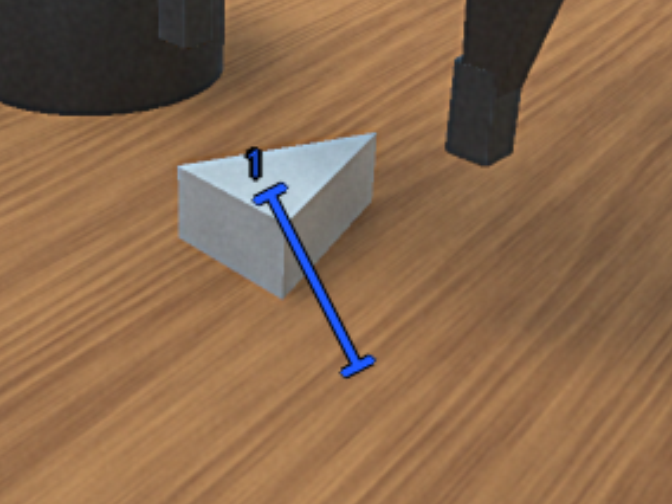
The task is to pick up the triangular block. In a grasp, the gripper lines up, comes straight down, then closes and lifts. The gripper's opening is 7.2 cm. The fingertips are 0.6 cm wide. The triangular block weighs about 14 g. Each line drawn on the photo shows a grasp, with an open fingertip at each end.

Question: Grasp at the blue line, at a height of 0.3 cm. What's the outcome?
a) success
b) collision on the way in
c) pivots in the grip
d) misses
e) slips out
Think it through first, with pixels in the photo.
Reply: Open fingertips: (270, 193) and (357, 366)
Way in: clear.
The fingers overlap it by 1.6 cm from their tips.
Width at the pads: 2.5 cm
Once gripped, the pads press on it about 20° from head-on.
Weight: about 14 g
Center of mass: (280, 208), 0.3 cm horizontally from the middle of where it's gripped
The pads can hold that.
Answer: a
